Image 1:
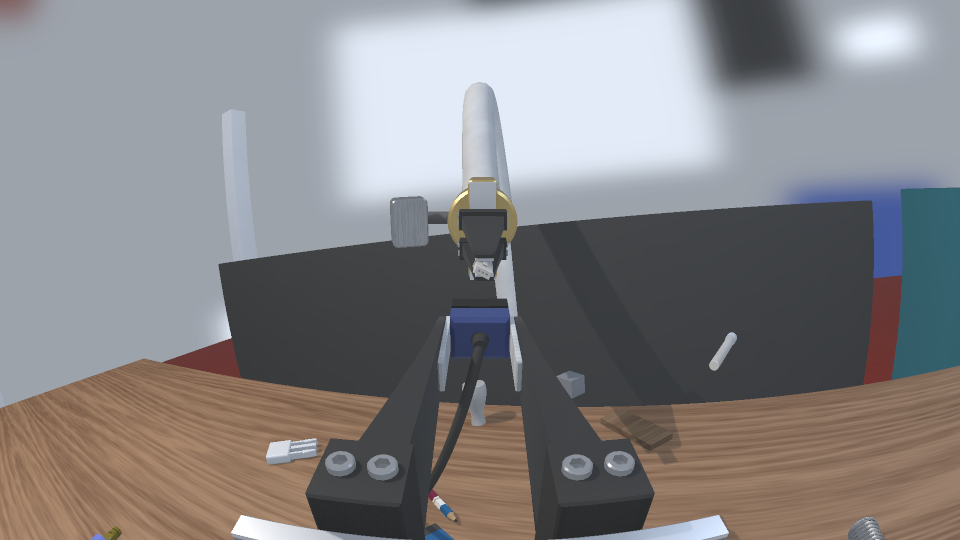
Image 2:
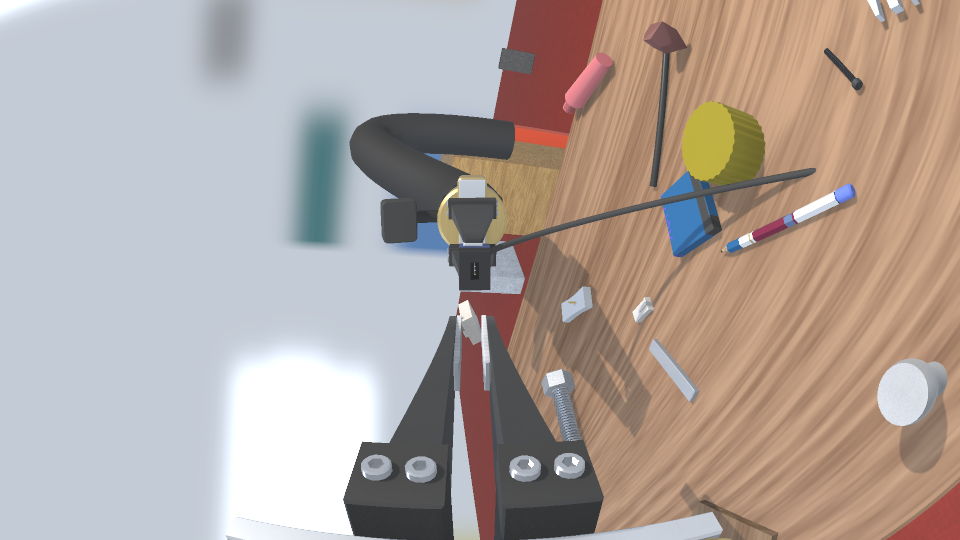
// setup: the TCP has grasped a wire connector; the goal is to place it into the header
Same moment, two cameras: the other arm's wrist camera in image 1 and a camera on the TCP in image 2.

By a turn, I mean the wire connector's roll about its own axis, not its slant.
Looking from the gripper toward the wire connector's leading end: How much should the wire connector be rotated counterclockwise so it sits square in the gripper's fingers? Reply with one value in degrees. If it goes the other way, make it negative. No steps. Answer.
-26
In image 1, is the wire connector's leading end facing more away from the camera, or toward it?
toward
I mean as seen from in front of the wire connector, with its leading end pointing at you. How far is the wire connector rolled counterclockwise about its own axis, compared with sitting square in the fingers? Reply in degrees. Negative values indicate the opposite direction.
-26
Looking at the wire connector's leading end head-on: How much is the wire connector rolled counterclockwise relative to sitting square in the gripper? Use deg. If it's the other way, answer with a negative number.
-26
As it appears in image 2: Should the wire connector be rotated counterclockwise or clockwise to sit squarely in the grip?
clockwise
